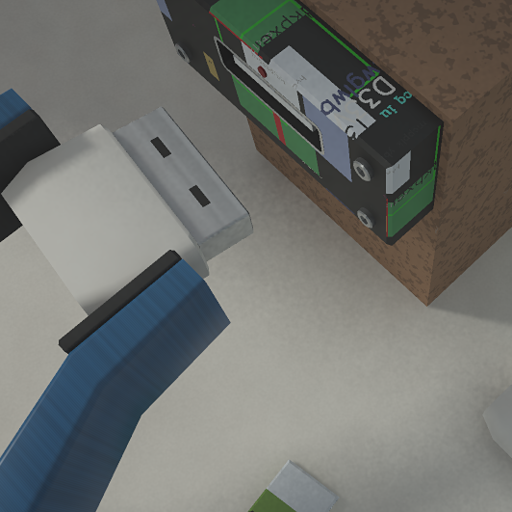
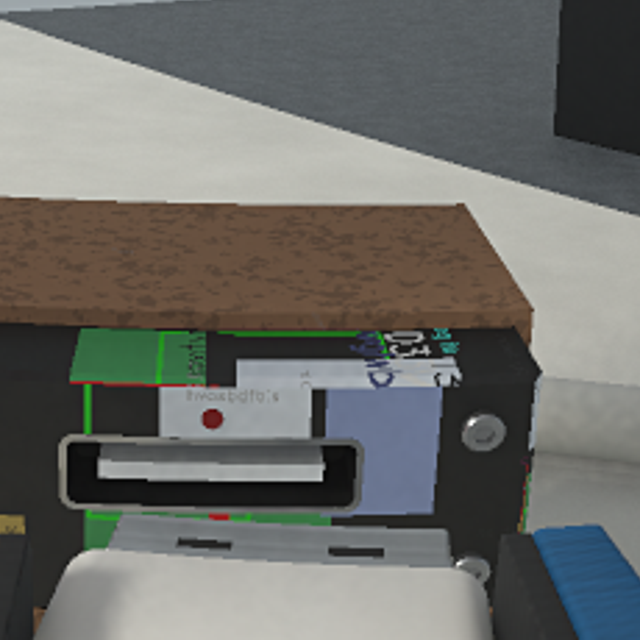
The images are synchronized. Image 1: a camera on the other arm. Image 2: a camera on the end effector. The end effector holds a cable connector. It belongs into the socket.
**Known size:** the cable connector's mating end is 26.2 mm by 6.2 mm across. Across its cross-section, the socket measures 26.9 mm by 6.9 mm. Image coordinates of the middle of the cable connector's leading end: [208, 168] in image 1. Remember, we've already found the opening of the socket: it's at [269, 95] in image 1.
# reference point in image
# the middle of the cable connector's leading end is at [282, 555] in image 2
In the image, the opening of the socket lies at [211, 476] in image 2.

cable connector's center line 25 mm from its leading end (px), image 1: [74, 245]
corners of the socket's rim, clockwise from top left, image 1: [215, 37], [318, 129], [322, 153], [224, 65]
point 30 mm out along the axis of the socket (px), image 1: [137, 199]
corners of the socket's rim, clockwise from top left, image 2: [66, 440], [357, 444], [353, 506], [67, 502]
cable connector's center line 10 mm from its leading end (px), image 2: [273, 616]
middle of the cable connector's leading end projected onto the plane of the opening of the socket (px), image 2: [271, 454]
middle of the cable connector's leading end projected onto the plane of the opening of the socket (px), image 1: [288, 105]
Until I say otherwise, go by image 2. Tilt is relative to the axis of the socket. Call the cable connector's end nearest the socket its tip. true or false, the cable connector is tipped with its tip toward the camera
false
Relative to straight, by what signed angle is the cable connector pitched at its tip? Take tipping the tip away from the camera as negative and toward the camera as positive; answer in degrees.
-4°
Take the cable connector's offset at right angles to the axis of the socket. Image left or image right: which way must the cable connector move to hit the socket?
Image left
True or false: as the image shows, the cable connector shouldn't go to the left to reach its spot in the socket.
False
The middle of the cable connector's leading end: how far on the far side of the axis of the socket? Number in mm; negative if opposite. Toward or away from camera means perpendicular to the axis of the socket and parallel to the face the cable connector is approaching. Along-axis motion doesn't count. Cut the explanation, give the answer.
-2.0
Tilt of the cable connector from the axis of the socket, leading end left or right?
right
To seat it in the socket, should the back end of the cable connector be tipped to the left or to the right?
right
